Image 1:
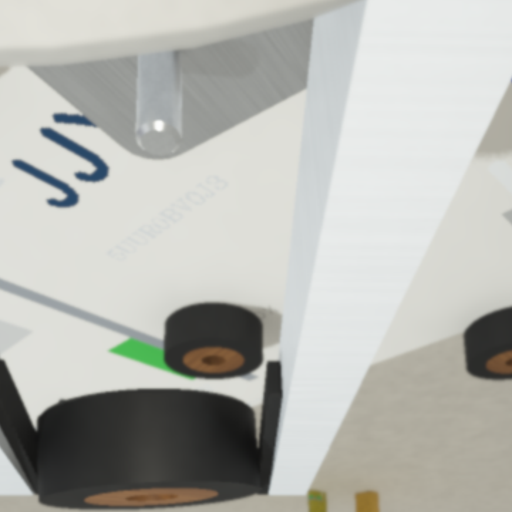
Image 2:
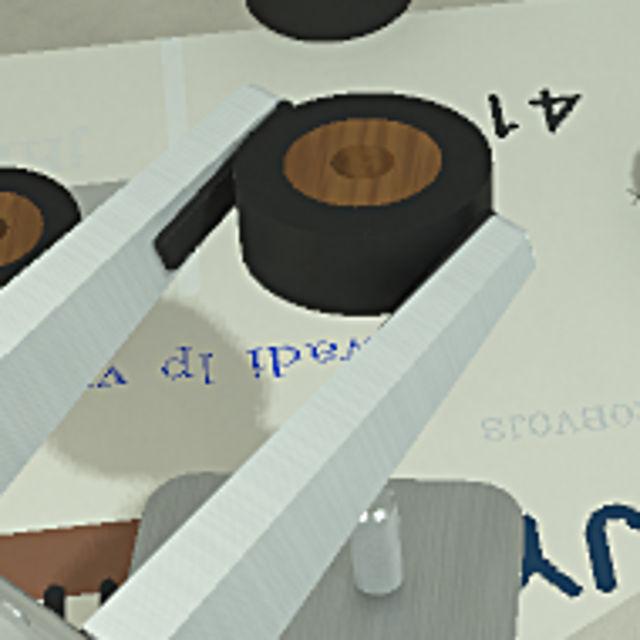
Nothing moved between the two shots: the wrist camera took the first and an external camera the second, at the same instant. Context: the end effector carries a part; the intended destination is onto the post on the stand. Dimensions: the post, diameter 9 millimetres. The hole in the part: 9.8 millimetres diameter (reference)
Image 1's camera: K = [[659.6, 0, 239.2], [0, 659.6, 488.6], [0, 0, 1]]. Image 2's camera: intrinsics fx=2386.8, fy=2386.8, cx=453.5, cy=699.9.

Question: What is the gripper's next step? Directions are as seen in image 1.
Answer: Tilt the part's rear end 4° to the left and 5° toward the viewer, pivoting on its leading end. Shift the part 0.7 mm to the right and 3.6 mm toward the viewer. Then slide it straight on.
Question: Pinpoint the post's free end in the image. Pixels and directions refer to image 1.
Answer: (158, 142)
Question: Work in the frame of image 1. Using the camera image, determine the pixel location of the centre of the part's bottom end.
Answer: (148, 417)
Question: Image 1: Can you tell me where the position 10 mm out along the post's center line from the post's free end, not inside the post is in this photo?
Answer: (157, 186)
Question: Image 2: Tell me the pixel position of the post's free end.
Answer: (370, 498)
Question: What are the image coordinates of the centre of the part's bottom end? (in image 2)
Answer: (367, 244)
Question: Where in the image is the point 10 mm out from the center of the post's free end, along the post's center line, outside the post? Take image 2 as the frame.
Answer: (367, 458)
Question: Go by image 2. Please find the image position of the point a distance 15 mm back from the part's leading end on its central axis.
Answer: (362, 162)
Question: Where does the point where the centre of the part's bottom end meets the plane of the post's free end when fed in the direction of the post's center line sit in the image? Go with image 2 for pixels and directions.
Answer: (388, 489)
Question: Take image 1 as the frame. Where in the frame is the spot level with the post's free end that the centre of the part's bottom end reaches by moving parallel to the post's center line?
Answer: (154, 155)
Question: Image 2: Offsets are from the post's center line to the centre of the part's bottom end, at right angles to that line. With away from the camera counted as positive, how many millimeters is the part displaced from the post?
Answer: 1.6 mm
